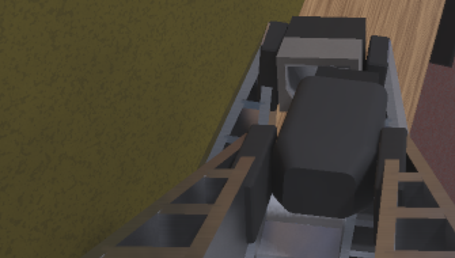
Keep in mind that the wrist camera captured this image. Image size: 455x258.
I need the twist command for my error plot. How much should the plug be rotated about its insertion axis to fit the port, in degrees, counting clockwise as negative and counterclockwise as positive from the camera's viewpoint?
5°
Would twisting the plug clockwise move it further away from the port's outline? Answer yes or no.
Yes
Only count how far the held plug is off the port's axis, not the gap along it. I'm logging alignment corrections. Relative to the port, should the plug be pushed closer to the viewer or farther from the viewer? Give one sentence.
It should be pushed farther from the viewer.
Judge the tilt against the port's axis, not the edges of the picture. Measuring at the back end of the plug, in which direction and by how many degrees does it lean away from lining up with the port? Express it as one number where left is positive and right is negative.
+2°
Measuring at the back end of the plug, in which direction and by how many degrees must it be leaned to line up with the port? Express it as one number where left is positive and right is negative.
-2°
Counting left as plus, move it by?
8 mm
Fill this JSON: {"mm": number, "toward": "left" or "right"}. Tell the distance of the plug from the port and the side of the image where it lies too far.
{"mm": 8, "toward": "right"}
